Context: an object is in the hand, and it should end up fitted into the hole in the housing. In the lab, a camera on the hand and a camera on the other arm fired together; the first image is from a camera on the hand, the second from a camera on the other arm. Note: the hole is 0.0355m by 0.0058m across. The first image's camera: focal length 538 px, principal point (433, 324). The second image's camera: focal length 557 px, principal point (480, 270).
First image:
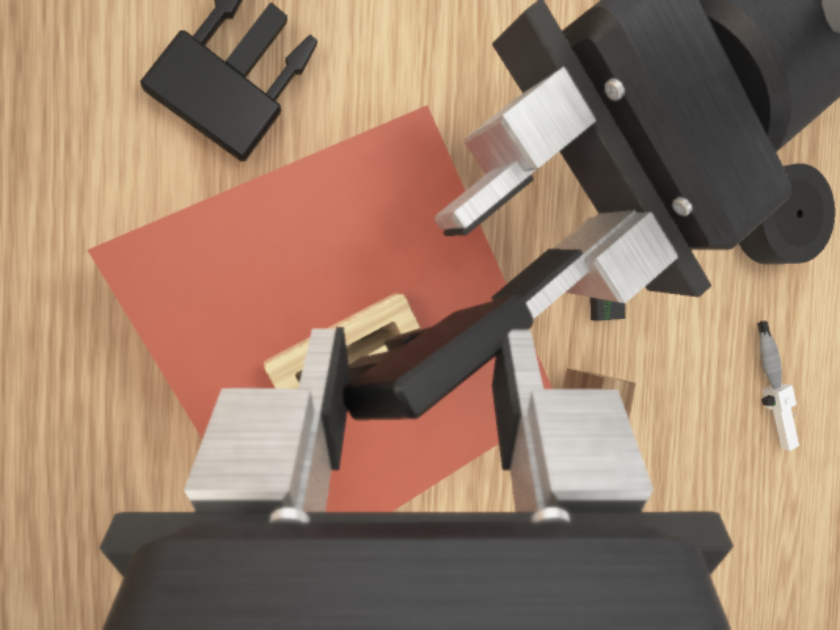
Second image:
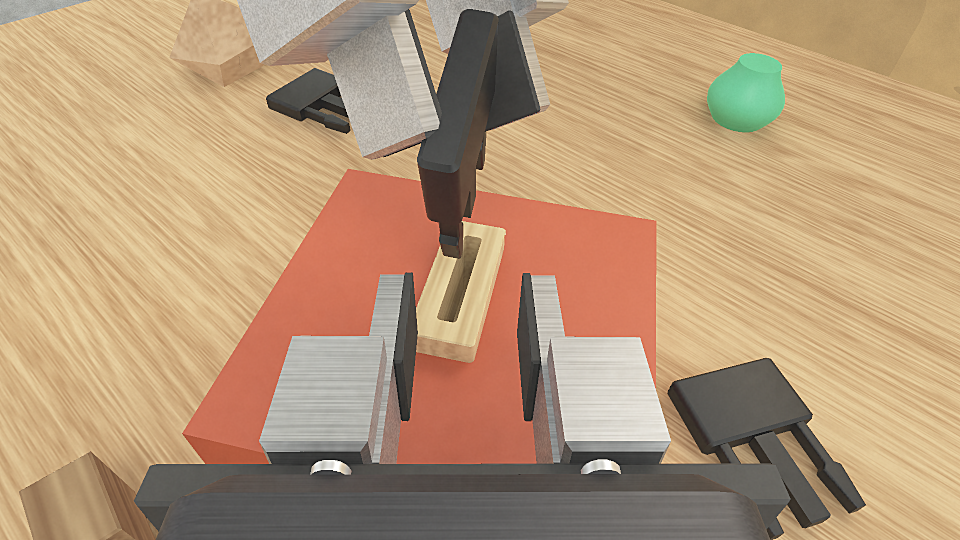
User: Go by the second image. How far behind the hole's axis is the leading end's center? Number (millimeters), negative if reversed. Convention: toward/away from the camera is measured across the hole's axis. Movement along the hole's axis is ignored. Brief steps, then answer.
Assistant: Leading end at (464, 206), hole at (460, 275)
Gap along the axis ≈ 25.1 mm
Pushed straight in, it lands at (463, 268)
Its miss has a component of 7.7 px away from the viewer
Scale that way ≈ 2.42 px/mm
Offset = 7.7 / 2.42 = 3.2 mm
Final answer: 3.2
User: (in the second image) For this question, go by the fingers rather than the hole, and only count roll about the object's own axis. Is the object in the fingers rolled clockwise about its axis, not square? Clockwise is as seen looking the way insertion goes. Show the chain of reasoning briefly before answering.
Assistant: Across its leading end, its midline runs from (455, 204) to (473, 208)
Square in the fingers, that would run from (458, 200) to (470, 212)
So it's rolled about 34° anticlockwise
Final answer: no
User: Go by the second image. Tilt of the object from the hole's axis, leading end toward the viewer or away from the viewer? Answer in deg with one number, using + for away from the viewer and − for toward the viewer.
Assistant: 21
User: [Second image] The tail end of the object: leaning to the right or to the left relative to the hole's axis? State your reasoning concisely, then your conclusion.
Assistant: Leading end at (464, 206)
50 mm back along its center line: (459, 83)
If it were straight, that would be at (468, 23)
The difference has a component of 7.2 px to the left
At about 5.01 px/mm, that's 7.2 / 5.01 = 1.4 mm
Its tail end leans asin(1.4 / 50) = 2° that way, so its leading end points to the right
Final answer: left
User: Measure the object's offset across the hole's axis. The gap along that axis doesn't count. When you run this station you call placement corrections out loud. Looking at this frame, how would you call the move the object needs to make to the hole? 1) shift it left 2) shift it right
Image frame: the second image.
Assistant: 1
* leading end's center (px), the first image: (354, 371)
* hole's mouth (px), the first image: (349, 354)
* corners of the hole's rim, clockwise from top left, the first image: (293, 374), (394, 320), (402, 336), (302, 390)
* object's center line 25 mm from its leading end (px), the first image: (404, 362)
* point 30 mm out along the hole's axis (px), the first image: (369, 368)
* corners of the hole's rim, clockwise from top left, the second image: (464, 235), (482, 238), (456, 323), (436, 319)
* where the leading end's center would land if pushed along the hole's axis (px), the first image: (340, 359)
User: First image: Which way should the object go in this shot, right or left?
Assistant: It should go right.
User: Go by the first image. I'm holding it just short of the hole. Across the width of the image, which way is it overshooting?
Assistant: To the left.
